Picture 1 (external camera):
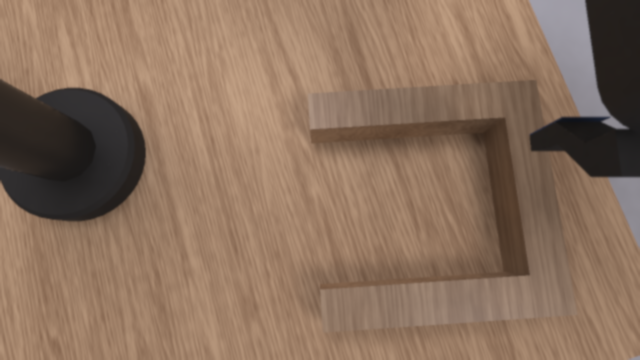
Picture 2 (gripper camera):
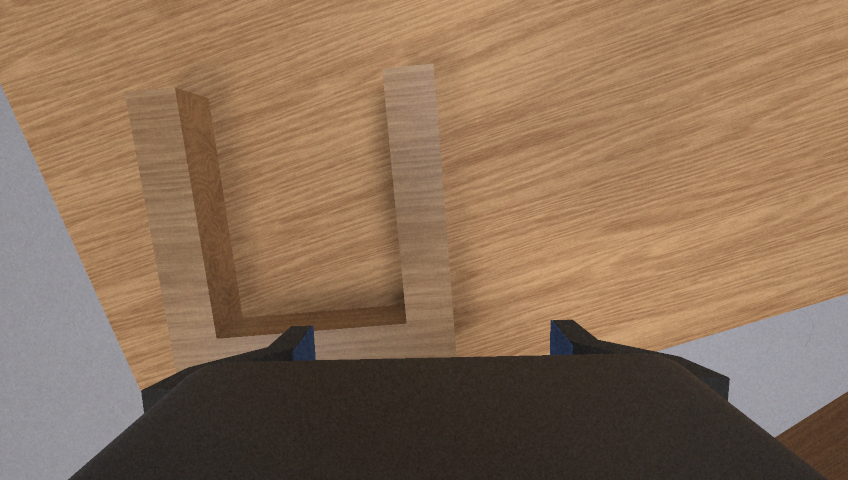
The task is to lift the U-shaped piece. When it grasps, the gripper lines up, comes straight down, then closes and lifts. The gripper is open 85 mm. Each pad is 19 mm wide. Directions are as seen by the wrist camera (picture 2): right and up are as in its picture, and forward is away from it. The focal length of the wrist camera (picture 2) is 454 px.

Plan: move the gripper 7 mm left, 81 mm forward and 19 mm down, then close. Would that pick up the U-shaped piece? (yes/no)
no
